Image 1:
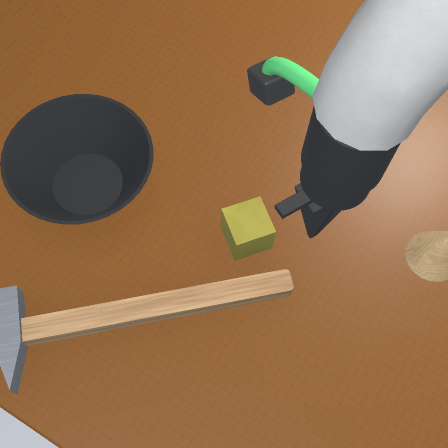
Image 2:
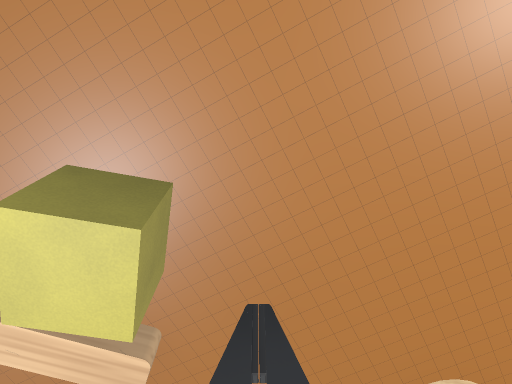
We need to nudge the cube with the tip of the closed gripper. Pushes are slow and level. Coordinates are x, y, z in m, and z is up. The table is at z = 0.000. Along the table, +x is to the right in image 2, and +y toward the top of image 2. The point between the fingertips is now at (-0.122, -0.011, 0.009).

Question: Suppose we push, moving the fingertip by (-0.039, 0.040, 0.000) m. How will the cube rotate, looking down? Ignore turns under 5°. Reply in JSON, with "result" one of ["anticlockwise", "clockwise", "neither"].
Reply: {"result": "anticlockwise"}

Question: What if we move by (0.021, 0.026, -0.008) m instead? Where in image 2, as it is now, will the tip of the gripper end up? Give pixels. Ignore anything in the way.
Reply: (311, 237)
